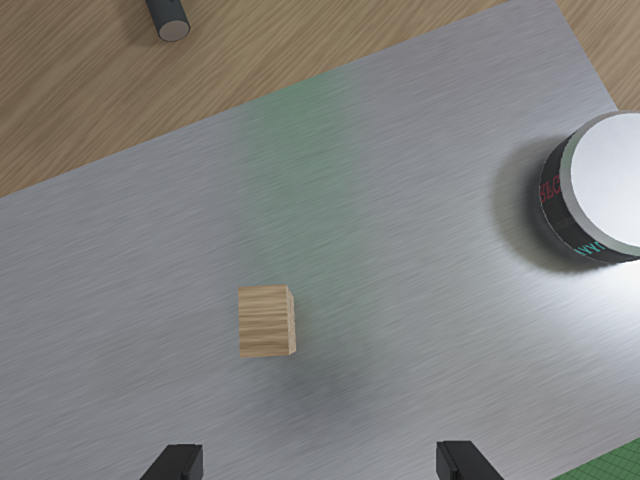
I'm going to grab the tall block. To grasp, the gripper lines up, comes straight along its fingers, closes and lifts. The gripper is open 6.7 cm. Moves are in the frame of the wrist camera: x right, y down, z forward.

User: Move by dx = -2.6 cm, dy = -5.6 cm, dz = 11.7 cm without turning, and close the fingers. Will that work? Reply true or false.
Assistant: false
